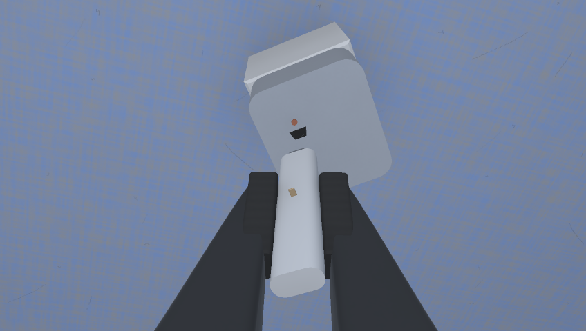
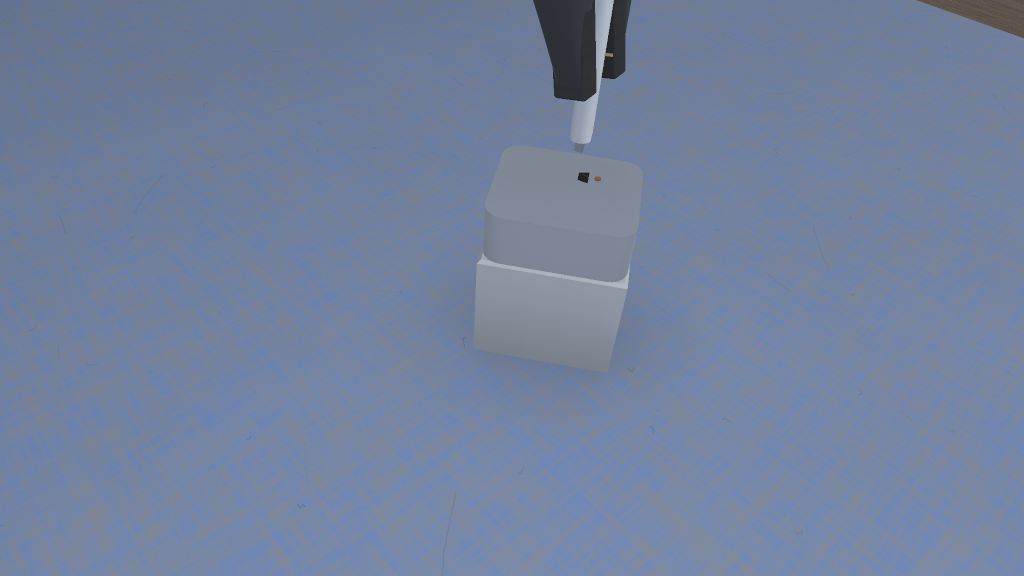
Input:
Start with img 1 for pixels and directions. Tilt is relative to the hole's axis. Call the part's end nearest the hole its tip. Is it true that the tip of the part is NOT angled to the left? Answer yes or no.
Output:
yes
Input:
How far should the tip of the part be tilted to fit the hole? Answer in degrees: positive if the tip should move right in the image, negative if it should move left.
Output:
-3.7°
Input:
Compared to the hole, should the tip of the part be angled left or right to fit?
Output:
Left.
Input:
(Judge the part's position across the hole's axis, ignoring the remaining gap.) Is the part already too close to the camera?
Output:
No
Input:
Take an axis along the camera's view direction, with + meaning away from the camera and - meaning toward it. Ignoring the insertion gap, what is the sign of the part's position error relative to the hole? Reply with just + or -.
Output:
+
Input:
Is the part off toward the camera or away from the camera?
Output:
away from the camera
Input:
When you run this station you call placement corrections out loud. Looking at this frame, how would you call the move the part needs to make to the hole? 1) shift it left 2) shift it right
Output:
2
